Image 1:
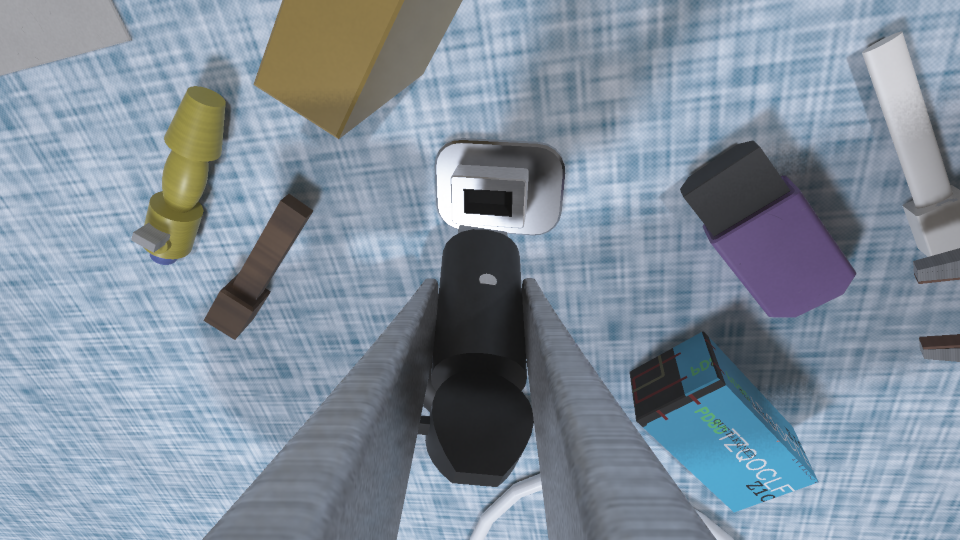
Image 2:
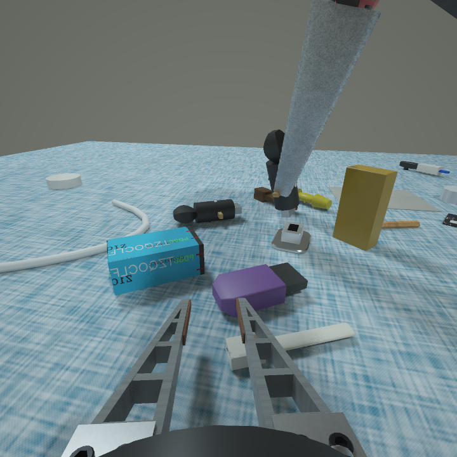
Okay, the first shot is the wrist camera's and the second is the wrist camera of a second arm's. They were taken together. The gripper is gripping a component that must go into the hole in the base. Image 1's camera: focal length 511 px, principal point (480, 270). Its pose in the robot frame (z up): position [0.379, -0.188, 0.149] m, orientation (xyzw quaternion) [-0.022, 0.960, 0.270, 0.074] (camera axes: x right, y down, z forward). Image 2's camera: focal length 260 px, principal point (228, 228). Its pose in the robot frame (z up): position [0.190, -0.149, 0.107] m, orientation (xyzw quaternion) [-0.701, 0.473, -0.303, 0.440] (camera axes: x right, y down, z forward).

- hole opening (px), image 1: (487, 202)
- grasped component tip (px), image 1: (481, 237)
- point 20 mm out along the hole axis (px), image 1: (476, 233)
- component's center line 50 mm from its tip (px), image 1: (478, 395)
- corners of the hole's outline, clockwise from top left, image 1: (463, 188), (512, 191), (511, 216), (463, 213)
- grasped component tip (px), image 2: (288, 213)
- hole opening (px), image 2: (293, 227)
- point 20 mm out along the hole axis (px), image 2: (296, 205)
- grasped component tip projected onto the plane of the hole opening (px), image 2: (287, 226)
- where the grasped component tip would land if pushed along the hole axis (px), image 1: (487, 218)

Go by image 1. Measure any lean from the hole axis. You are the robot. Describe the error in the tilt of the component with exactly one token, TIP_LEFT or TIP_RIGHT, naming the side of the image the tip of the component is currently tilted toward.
TIP_LEFT

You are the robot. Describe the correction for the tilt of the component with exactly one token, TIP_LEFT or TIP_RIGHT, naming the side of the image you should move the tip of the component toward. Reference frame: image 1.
TIP_RIGHT

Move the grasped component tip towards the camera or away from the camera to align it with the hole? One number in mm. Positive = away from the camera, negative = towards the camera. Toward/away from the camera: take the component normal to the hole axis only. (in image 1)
-4.9

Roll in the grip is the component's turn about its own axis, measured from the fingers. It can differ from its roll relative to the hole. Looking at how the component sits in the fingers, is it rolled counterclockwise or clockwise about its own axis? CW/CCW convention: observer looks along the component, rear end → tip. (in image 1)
clockwise

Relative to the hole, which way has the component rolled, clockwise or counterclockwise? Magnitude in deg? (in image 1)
clockwise, 12°

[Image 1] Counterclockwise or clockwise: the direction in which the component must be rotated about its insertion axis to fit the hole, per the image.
counterclockwise

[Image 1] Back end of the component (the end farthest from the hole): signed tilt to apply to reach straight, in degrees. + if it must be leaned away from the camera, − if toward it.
-11°

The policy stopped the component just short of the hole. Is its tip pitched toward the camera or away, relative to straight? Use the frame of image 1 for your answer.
Its tip is pitched toward the camera.

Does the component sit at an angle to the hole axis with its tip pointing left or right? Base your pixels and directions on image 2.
right
